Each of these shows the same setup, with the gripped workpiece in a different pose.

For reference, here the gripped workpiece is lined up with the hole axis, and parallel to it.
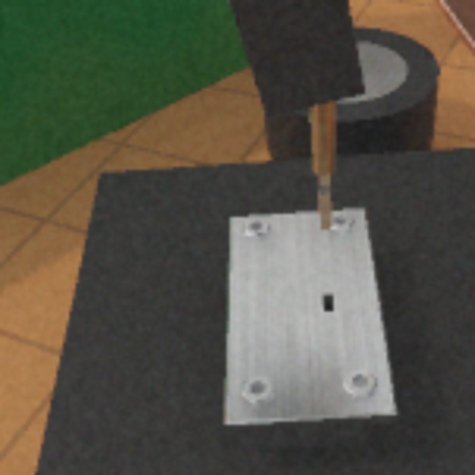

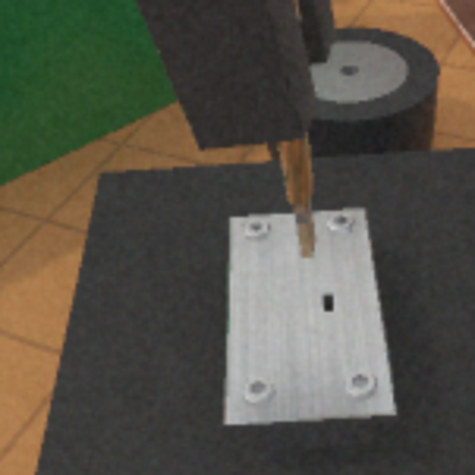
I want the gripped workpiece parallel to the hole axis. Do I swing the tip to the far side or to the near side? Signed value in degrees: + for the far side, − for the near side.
-3

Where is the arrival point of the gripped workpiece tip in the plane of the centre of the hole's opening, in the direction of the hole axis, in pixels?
(313,341)

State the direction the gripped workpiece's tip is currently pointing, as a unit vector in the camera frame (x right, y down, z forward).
[0.11, 0.60, 0.79]

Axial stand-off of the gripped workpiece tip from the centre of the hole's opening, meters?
0.021 m

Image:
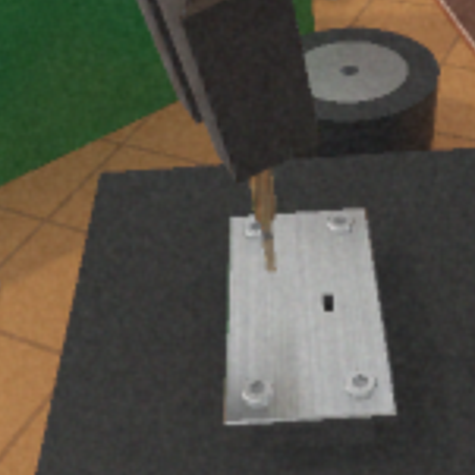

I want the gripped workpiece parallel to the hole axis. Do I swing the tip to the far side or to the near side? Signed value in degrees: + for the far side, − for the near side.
0

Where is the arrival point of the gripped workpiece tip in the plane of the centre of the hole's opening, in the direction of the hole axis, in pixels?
(274,306)

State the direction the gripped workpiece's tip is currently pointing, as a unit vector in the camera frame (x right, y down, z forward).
[0.05, 0.65, 0.76]

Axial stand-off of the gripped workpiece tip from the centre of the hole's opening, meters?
0.010 m

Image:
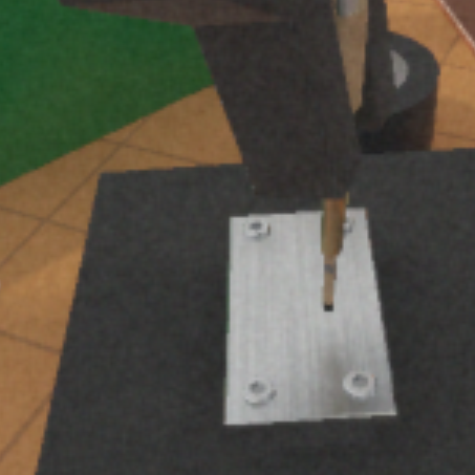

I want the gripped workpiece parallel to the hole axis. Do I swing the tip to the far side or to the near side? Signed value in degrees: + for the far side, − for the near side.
1

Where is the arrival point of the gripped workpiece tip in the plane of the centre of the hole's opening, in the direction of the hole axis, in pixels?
(329,326)

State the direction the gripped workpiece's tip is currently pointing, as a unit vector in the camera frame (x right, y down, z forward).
[-0.01, 0.66, 0.75]

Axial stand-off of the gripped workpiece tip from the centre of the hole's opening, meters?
0.007 m

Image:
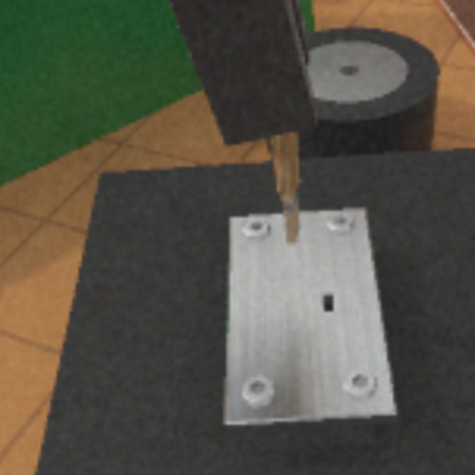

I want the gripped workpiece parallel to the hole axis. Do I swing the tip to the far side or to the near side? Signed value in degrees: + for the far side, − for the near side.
-1

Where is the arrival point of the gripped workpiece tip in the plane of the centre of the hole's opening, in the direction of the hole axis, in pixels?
(296,285)

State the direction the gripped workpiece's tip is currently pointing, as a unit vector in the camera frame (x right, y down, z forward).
[0.07, 0.64, 0.77]

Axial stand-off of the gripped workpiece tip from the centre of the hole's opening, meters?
0.012 m

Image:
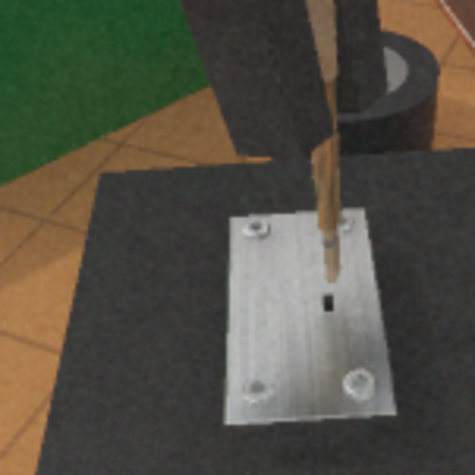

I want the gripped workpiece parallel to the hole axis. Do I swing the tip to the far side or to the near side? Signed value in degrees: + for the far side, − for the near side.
7

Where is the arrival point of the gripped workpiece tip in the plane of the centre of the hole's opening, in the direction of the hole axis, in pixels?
(334,296)

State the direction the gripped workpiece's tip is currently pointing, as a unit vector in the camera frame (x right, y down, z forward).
[0.09, 0.74, 0.67]

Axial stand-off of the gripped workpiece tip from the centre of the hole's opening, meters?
0.005 m

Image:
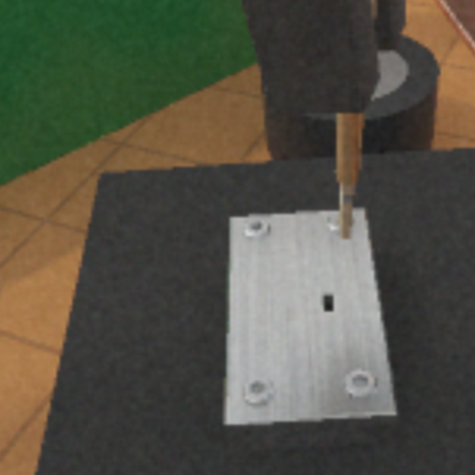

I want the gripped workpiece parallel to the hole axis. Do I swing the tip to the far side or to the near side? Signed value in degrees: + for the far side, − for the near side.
0

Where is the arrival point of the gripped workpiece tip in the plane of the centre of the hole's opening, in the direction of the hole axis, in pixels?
(344,301)

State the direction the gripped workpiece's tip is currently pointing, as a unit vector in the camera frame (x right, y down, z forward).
[0.01, 0.65, 0.76]

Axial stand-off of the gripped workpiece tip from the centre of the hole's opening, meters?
0.016 m
